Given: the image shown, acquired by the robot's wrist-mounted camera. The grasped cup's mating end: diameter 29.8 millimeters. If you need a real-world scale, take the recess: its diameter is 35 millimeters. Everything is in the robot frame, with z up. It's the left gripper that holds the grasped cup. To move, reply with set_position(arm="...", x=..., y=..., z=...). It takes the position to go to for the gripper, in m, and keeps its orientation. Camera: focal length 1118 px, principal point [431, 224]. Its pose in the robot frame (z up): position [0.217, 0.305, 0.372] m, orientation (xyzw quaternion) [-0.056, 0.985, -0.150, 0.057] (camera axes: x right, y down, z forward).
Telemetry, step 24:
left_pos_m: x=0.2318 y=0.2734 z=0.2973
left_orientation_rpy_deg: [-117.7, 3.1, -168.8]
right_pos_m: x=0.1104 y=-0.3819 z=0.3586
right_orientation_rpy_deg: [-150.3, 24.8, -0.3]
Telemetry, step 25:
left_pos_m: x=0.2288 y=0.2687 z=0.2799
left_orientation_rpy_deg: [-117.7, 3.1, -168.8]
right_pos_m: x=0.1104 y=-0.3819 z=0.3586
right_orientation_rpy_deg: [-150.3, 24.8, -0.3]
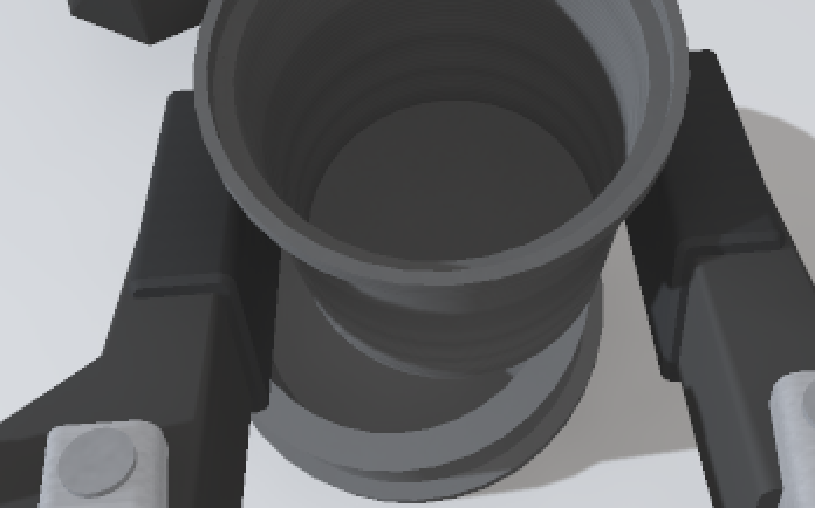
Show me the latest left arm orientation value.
[-117.7, 3.1, -168.8]
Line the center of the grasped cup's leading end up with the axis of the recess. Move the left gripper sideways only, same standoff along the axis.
set_position(arm="left", x=0.2361, y=0.2700, z=0.2799)
